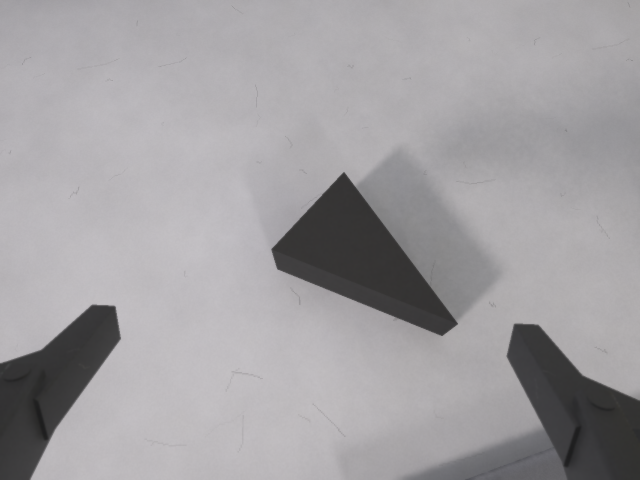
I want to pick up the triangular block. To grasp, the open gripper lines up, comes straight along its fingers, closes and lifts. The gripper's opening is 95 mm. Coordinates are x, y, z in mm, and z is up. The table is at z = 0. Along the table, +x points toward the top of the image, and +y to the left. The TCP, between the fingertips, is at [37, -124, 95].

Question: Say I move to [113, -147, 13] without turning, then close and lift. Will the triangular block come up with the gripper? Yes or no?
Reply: No

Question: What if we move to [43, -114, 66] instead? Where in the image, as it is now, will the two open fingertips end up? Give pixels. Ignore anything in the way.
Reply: [124, 324] and [437, 338]

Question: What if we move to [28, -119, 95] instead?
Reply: [92, 360] and [494, 379]

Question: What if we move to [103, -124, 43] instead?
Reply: [196, 185] and [436, 195]

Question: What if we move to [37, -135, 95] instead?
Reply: [160, 322] and [553, 340]
